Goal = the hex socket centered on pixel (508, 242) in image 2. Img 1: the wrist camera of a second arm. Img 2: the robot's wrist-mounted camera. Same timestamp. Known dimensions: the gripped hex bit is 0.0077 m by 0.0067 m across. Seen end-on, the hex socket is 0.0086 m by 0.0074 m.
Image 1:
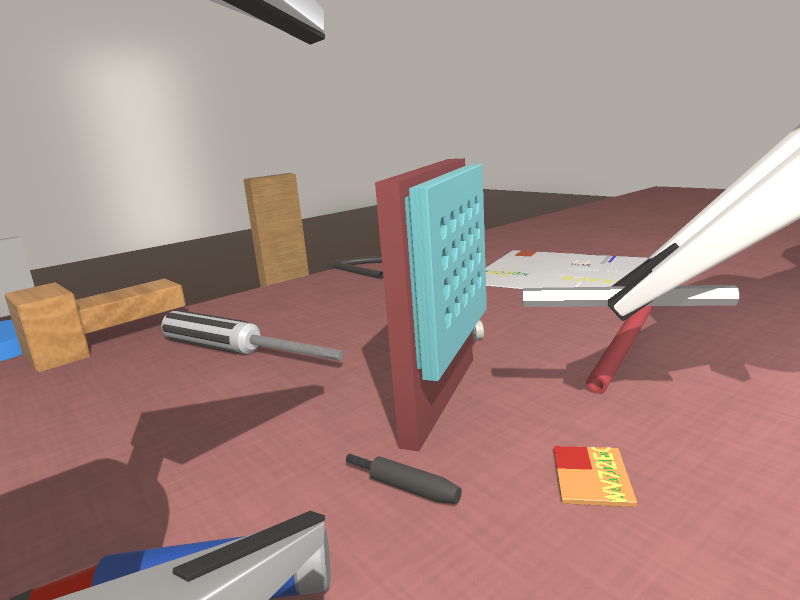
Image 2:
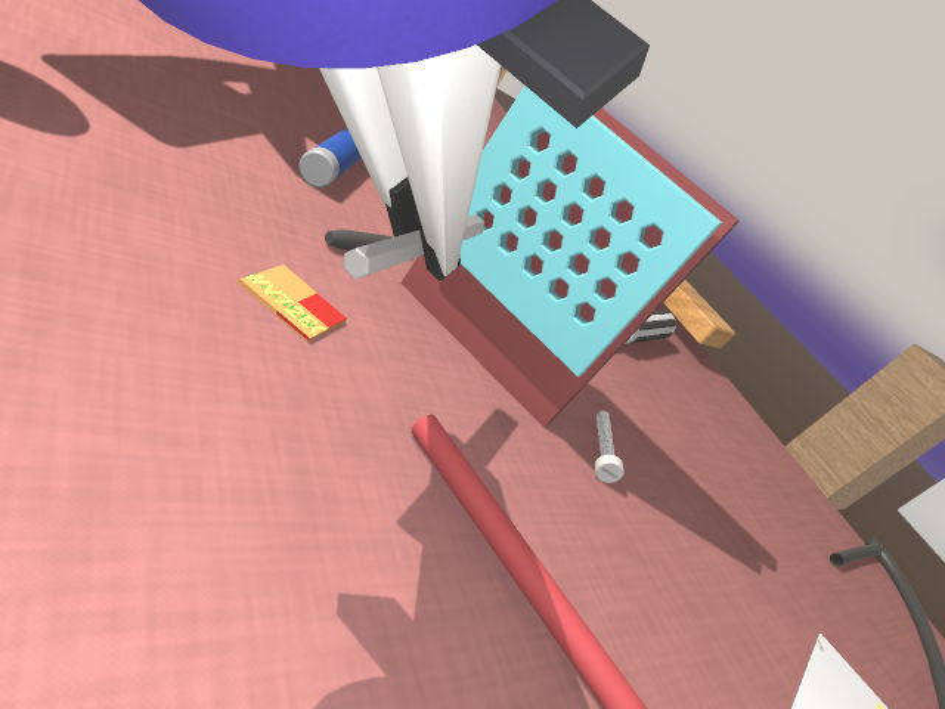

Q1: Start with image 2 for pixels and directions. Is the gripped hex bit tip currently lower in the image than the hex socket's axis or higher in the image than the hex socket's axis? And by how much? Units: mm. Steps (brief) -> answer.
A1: Tip at (475, 225), hex socket at (508, 242)
Gap along the axis ≈ 28.0 mm
Pushed straight in, it lands at (510, 223)
Its miss has a component of 19.1 px up in the image
Scale that way ≈ 2.65 px/mm
Offset = 19.1 / 2.65 = 7.2 mm
Answer: 7.2 mm higher
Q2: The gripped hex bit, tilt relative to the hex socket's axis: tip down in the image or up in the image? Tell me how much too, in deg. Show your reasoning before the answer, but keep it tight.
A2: Tip at (475, 225)
50 mm back along its center line: (407, 247)
If it were straight, that would be at (387, 230)
The difference has a component of 18.7 px down in the image
At about 3.72 px/mm, that's 18.7 / 3.72 = 5.0 mm
Its tail end leans asin(5.0 / 50) = 6° that way, so its tip points up in the image
Answer: 6° up
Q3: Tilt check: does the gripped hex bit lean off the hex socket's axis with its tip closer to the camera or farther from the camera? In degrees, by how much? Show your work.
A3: If it were straight, the gripped hex bit would be seen about 29° from end-on
It's seen about 23° from end-on
Its tail end leans 29 - 23 = 6° closer to the camera, so its tip points farther from the camera
Answer: 6° farther
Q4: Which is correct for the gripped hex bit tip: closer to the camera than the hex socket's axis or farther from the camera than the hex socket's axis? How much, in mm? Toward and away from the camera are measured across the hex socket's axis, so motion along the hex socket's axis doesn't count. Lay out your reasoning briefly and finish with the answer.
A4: Image 2: tip at (475, 225), hex socket at (508, 242)
Image 1: tip at (522, 297), hex socket at (457, 306)
Let g be the gap along the axis, d the offset away from image 2's camera, and s the offset downward in image 2
s ≈ -7.2 mm
In image 2 it looks 10.6 mm out along the axis: 0.44 g + 0.9 d + 0.03 s = 10.6
In image 1 it looks 25.5 mm out along the axis: 0.96 g - 0.12 d + 0.24 s = 25.5
Solving: g = 28.1 mm, d = -1.7 mm
Answer: 1.7 mm closer
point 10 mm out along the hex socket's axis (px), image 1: (480, 307)
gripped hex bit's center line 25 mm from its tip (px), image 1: (588, 296)
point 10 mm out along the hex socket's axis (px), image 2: (496, 244)
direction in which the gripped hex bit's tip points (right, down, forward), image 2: [0.37, -0.30, 0.88]
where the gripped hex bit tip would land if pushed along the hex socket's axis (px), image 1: (454, 294)
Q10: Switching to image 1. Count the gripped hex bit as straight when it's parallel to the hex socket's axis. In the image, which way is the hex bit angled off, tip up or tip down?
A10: Tip down
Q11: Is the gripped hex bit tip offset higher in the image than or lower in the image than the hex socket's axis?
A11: higher
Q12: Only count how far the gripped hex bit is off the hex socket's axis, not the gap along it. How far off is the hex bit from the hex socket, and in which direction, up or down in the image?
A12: 4.8 mm up
